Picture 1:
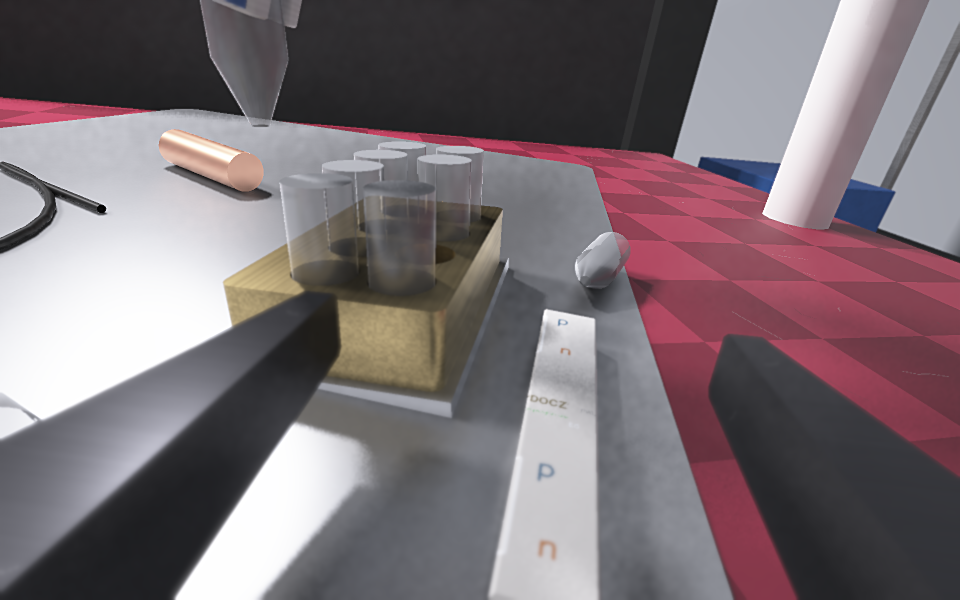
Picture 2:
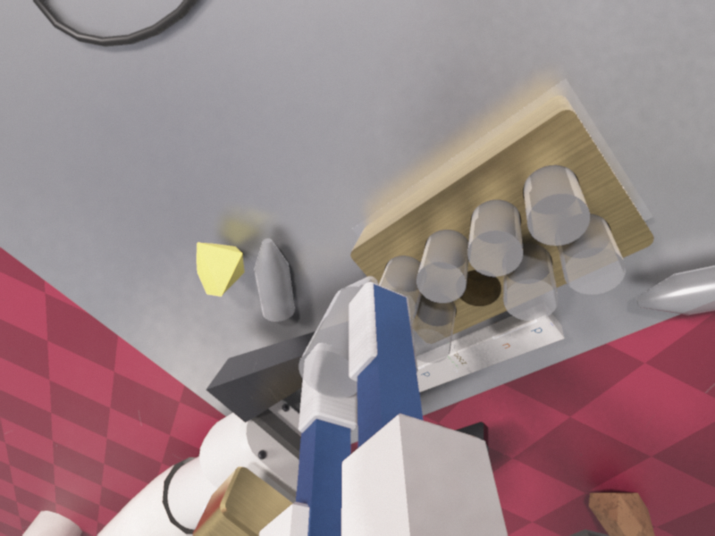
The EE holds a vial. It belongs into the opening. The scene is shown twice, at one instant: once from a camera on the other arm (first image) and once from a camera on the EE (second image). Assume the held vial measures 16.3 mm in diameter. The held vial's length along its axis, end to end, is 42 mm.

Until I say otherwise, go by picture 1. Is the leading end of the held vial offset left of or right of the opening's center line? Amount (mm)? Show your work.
Leading end at (260, 125), opening at (425, 253)
Gap along the axis ≈ 33.5 mm
Pushed straight in, it lands at (279, 256)
Its miss has a component of 146.2 px left
Scale that way ≈ 3.7 px/mm
Offset = 146.2 / 3.7 = 39.5 mm
So: Left, 39.5 mm
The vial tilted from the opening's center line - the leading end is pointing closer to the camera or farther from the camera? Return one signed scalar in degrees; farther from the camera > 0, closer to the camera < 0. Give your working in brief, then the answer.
Leading end at (260, 125)
20 mm back along its center line: (246, 31)
If it were straight, that would be at (247, 31)
The difference has a component of 0.4 px closer to the camera
At about 0.77 px/mm, that's 0.4 / 0.77 = 0.5 mm
Its tail end leans asin(0.5 / 20) = 1° that way, so its leading end points farther from the camera
So: 1
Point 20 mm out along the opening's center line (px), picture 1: (425, 183)
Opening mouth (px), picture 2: (478, 288)
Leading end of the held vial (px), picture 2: (371, 281)
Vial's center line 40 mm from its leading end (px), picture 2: (331, 369)
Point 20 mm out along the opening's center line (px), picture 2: (476, 319)
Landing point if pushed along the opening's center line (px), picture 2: (391, 234)
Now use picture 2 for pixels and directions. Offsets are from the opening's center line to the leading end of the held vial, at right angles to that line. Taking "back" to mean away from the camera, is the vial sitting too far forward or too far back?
too far forward
